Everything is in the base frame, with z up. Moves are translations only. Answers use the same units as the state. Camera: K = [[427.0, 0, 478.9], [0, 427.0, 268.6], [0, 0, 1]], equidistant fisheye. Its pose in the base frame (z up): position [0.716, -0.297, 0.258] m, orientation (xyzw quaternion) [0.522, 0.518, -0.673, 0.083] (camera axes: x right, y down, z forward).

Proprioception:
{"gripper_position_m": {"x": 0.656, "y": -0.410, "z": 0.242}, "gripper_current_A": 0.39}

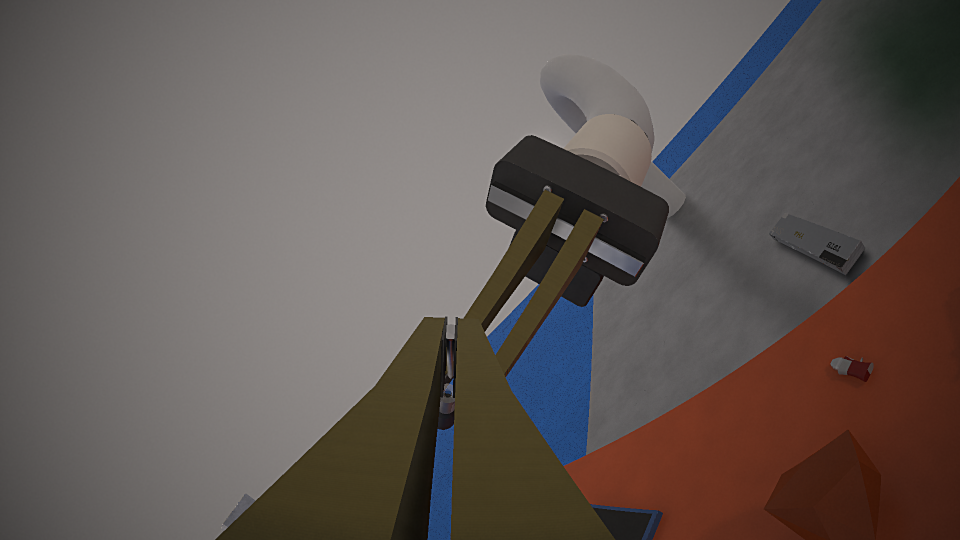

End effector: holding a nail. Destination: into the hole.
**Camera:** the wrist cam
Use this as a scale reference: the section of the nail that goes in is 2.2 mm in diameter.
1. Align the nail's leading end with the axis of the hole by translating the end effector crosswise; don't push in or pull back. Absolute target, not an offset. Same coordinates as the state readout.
{"x": 0.658, "y": -0.410, "z": 0.241}
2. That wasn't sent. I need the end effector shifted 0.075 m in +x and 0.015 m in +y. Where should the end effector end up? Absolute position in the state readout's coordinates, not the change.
{"x": 0.731, "y": -0.395, "z": 0.242}
